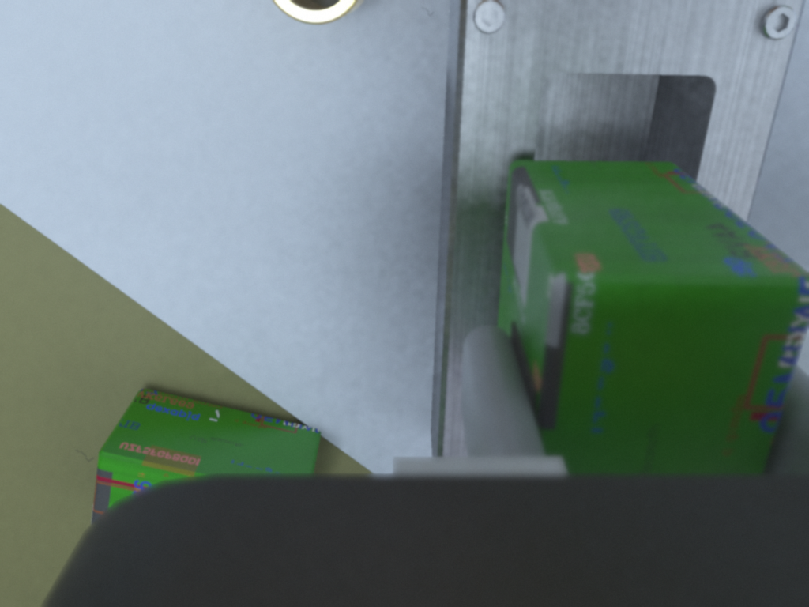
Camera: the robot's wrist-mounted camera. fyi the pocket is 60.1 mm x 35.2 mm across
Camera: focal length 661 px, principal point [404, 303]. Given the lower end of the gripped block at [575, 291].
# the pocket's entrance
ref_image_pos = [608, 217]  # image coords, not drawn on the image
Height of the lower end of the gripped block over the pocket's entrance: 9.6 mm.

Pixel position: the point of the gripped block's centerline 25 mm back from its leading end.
[601, 351]
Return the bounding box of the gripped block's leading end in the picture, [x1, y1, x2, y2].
[495, 163, 671, 400]
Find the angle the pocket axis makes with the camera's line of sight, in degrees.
24.8
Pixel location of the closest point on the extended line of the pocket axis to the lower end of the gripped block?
[621, 232]
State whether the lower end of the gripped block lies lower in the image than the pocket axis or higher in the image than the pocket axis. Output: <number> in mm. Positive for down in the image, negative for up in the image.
13
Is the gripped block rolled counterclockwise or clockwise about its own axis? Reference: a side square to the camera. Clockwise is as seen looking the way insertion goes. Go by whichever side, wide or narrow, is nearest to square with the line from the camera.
Clockwise
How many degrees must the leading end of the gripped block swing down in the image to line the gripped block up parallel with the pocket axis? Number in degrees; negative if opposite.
0.9
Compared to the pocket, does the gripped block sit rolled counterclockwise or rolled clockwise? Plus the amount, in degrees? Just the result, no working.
1.1 deg counterclockwise
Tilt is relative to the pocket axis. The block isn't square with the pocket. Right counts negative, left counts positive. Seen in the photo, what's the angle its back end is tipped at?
2.4°
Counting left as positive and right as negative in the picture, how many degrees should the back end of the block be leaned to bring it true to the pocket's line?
-2.4°
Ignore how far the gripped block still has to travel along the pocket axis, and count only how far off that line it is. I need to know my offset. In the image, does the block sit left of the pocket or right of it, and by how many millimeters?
Left of it, 8 mm
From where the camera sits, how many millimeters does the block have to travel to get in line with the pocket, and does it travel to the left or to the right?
8 mm, to the right
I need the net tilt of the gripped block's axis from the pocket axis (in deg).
2.6
